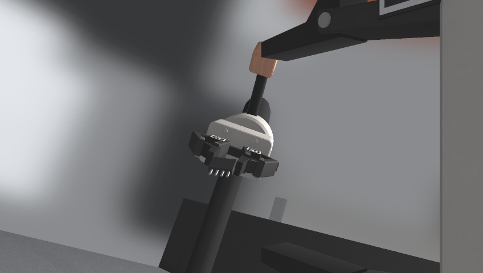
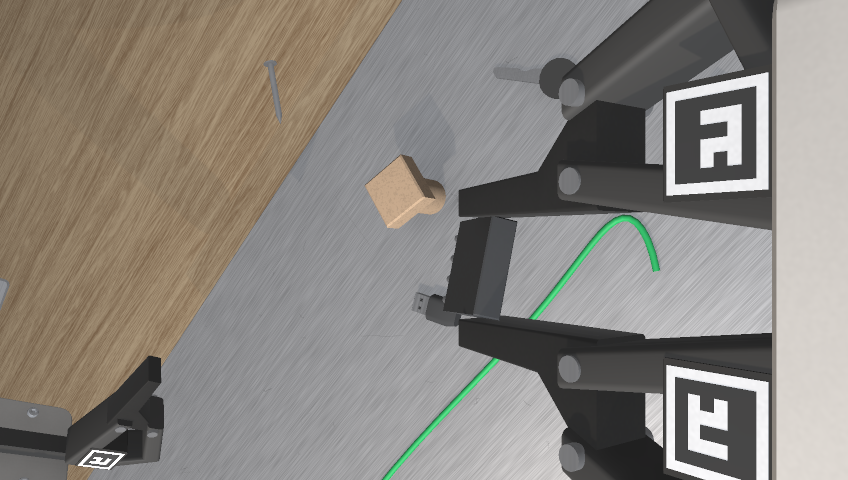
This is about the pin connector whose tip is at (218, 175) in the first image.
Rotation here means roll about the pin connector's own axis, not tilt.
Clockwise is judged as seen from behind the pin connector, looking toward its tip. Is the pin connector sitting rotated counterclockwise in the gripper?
no
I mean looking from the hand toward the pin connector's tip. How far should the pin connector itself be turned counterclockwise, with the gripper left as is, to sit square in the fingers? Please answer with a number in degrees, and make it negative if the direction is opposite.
13
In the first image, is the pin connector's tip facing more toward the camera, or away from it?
toward
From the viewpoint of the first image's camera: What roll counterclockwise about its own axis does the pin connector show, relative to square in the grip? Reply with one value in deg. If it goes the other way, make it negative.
13
